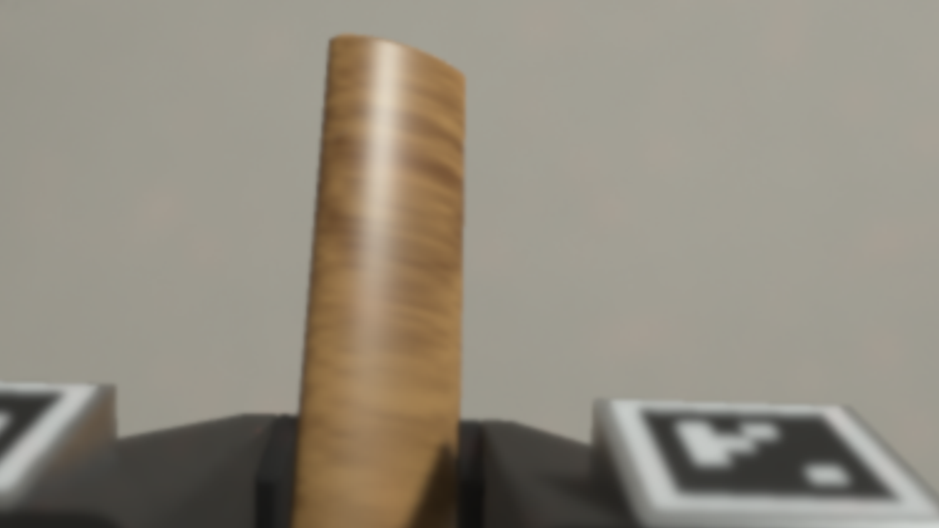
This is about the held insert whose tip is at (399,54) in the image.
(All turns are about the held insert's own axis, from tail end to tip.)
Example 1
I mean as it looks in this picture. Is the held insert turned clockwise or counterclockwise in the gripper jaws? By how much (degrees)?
Clockwise, 27.4 deg
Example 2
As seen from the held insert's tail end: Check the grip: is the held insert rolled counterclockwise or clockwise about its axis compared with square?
Clockwise
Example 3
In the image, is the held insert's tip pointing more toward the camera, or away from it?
Away
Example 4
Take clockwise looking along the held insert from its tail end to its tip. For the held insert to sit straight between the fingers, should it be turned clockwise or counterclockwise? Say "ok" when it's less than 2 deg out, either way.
Counterclockwise
